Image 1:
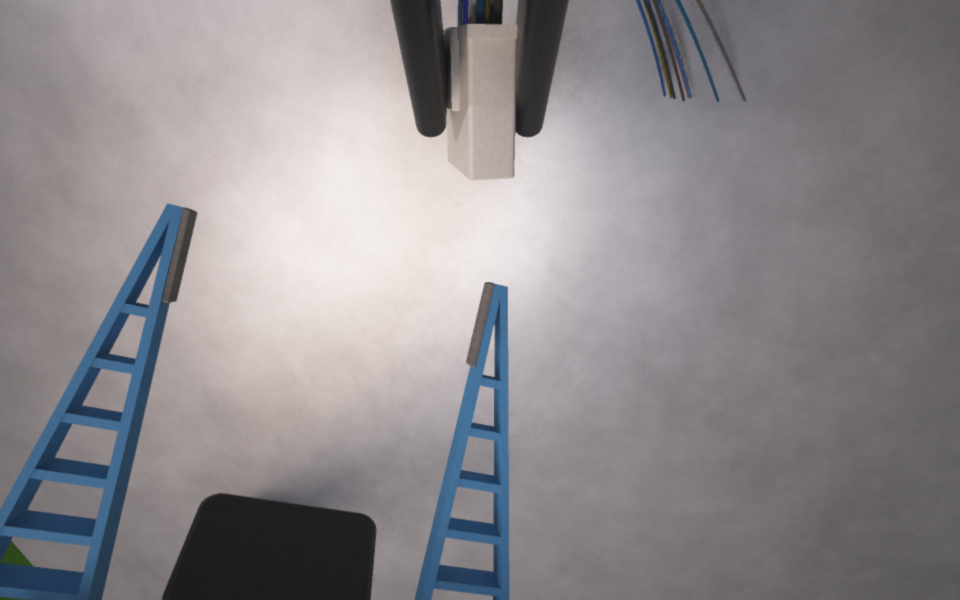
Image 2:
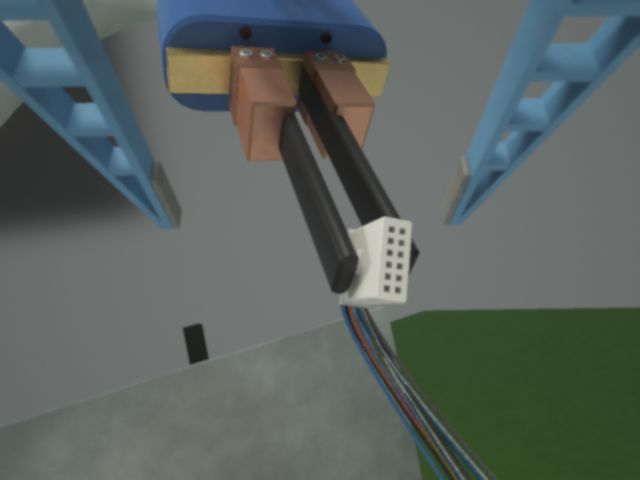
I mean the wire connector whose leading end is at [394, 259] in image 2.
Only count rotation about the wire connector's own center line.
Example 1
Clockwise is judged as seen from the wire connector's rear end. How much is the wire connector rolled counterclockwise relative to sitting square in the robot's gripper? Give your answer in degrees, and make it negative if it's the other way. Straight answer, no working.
14
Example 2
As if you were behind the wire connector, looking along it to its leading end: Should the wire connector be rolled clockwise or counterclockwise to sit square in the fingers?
clockwise
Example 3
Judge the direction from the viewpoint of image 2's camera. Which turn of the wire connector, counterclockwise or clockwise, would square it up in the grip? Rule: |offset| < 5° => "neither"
counterclockwise
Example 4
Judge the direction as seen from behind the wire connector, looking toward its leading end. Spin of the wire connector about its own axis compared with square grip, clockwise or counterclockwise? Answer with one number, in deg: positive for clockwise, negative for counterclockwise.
-14
